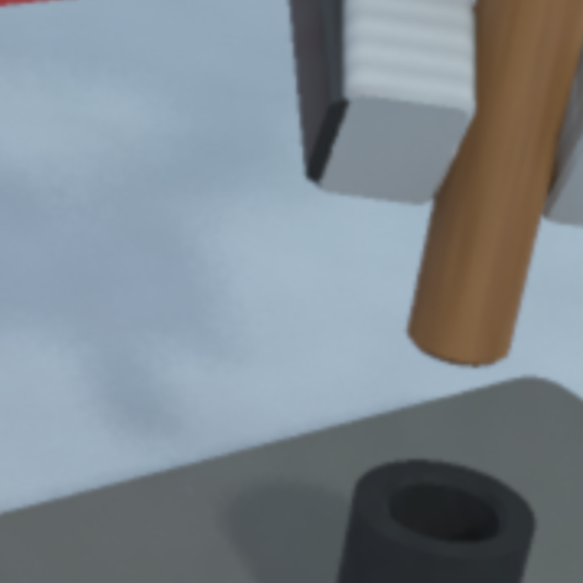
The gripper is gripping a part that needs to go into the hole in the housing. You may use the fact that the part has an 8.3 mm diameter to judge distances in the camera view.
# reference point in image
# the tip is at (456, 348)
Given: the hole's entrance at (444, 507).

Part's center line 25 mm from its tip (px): (526, 28)
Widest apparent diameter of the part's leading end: 88 px
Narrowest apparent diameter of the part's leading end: 33 px
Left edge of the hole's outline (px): (389, 495)
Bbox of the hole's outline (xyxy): [388, 477, 500, 538]
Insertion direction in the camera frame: [-0.17, 0.78, 0.60]
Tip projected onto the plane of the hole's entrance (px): (428, 476)

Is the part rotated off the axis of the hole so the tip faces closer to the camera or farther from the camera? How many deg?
Closer, 4 degrees

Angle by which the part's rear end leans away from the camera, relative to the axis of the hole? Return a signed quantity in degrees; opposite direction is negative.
4

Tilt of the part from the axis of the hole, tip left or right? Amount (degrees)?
0 degrees

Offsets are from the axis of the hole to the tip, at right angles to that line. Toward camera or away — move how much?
4.4 mm toward the camera.

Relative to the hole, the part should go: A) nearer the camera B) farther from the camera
A
